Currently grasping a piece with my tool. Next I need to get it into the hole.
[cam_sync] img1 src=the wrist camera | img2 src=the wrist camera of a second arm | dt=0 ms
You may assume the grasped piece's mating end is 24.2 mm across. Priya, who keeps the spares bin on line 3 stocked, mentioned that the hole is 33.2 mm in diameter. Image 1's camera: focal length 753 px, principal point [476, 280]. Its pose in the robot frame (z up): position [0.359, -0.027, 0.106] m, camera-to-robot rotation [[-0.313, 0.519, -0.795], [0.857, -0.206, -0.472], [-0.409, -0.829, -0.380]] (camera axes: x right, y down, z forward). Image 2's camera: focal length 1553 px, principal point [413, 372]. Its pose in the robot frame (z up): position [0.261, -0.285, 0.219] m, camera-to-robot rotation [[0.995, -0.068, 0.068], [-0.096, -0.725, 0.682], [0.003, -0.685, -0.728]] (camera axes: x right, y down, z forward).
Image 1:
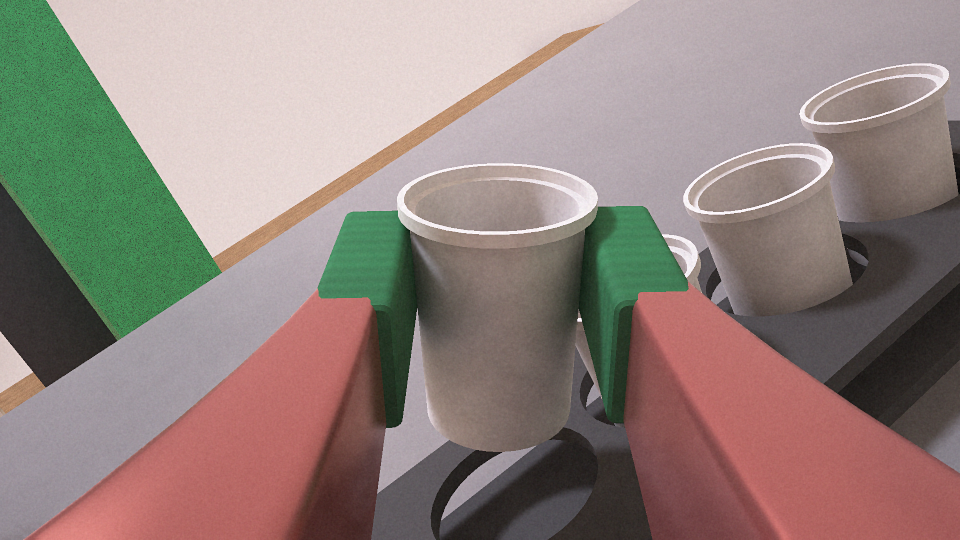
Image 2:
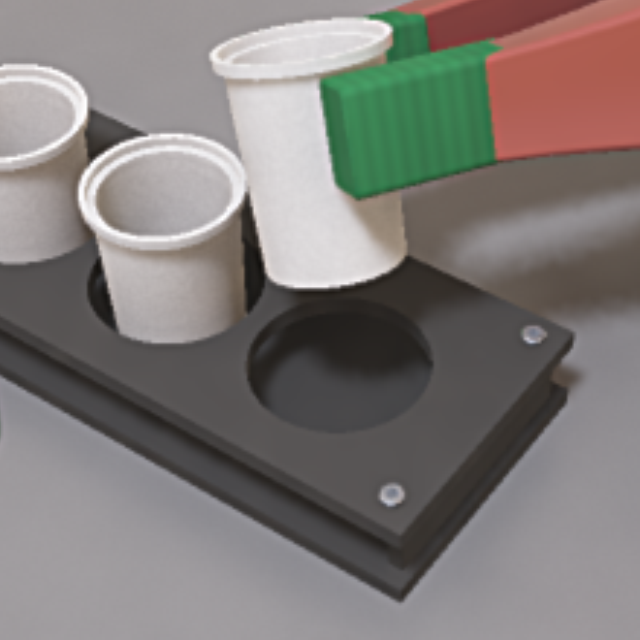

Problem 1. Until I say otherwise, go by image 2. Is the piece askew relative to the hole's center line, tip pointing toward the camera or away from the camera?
toward
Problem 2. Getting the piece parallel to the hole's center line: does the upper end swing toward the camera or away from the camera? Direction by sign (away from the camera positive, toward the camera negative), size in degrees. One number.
-22
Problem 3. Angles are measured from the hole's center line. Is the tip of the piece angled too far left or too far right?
Too far right
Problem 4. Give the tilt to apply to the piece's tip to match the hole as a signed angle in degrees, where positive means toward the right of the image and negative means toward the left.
-6°
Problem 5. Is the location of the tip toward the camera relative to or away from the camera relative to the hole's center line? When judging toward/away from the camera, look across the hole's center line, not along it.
away
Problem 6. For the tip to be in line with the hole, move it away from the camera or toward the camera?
toward
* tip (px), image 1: [498, 405]
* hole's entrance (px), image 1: [512, 487]
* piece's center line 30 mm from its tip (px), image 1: [497, 244]
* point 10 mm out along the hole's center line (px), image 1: [490, 446]
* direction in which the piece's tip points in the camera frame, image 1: [0.02, 0.89, 0.45]
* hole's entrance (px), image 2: [339, 362]
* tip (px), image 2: [336, 260]
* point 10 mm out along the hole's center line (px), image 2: [337, 322]
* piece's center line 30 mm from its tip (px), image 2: [308, 90]
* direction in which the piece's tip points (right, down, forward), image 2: [0.13, 0.90, 0.42]
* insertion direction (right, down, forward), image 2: [0.00, 0.69, 0.73]
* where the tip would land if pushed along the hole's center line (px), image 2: [339, 338]
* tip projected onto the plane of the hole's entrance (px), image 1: [540, 486]
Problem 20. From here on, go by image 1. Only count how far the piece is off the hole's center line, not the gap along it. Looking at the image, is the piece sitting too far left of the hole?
No
